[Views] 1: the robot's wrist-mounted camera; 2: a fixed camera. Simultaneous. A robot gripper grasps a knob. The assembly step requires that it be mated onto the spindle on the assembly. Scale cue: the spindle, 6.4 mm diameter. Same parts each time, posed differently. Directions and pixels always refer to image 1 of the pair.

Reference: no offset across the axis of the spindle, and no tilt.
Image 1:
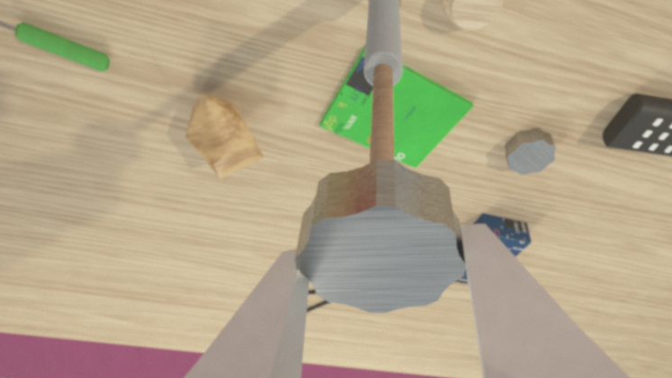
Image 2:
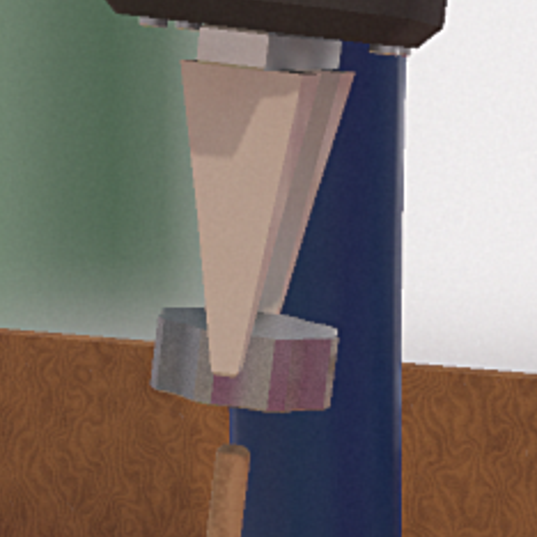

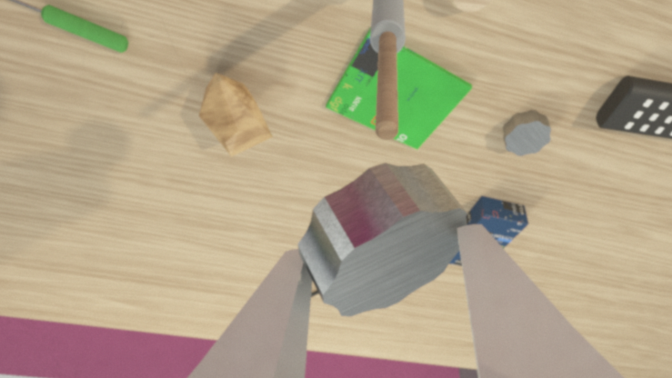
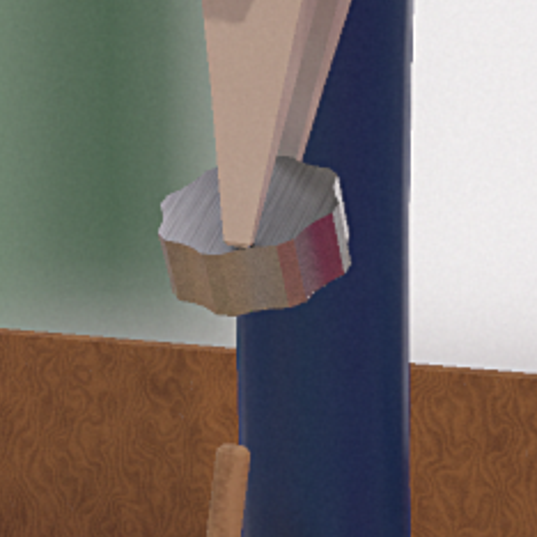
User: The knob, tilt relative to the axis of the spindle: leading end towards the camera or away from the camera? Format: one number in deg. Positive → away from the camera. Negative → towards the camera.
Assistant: -8
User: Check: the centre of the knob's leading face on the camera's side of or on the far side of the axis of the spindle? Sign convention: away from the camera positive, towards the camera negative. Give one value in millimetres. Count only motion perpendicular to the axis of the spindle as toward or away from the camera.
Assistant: 0
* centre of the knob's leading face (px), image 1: (371, 220)
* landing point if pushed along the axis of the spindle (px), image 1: (375, 132)
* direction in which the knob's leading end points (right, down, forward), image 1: [-0.46, -0.74, 0.49]

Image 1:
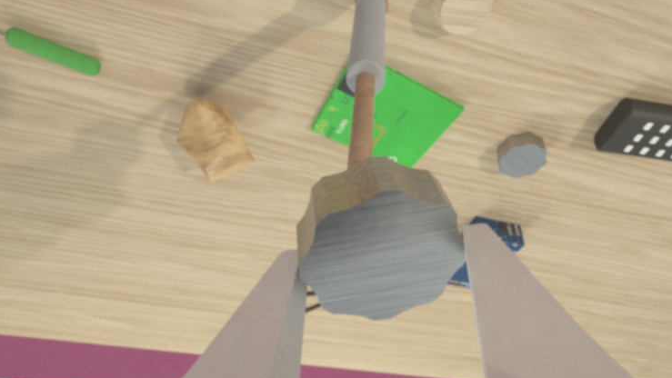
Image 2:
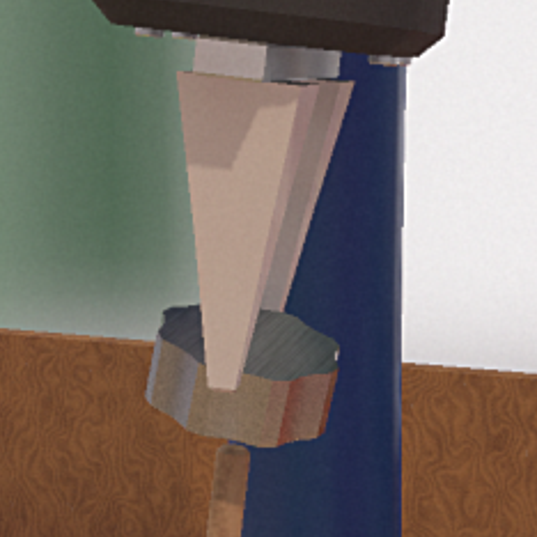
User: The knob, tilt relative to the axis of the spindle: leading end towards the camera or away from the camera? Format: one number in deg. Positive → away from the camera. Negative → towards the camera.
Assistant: 10
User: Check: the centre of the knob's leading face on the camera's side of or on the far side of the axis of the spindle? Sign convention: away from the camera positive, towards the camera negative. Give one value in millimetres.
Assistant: -1
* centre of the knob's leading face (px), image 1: (374, 224)
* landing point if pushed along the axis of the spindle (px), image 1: (374, 198)
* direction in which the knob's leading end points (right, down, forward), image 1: [-0.18, -0.62, 0.76]

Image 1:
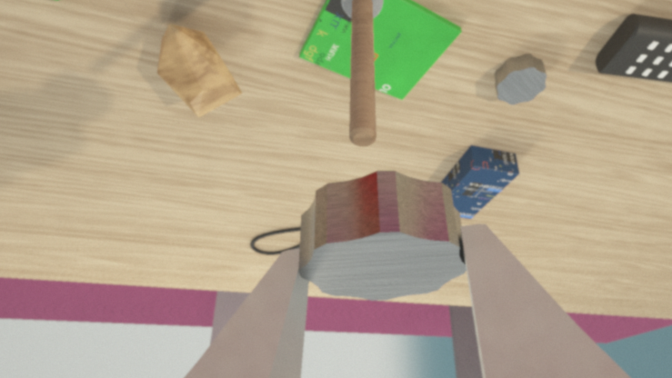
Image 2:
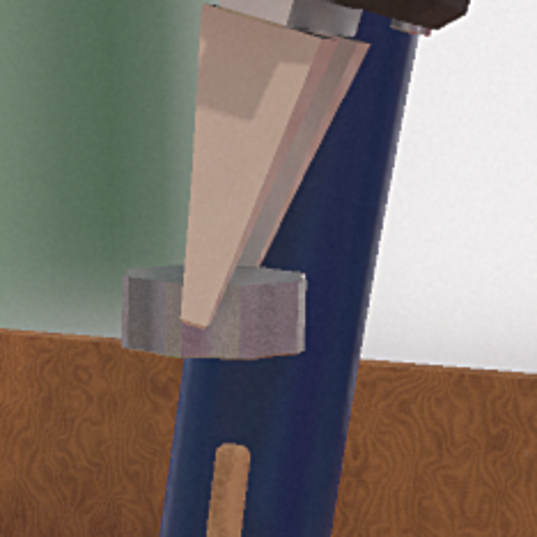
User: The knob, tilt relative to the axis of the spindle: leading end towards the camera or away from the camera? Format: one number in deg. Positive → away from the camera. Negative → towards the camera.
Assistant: -5
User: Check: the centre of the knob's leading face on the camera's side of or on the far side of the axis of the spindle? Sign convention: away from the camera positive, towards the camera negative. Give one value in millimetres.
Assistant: 5
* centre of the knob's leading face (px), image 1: (380, 217)
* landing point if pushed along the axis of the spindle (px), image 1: (378, 154)
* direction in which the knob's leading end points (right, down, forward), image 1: [-0.04, -0.89, 0.46]
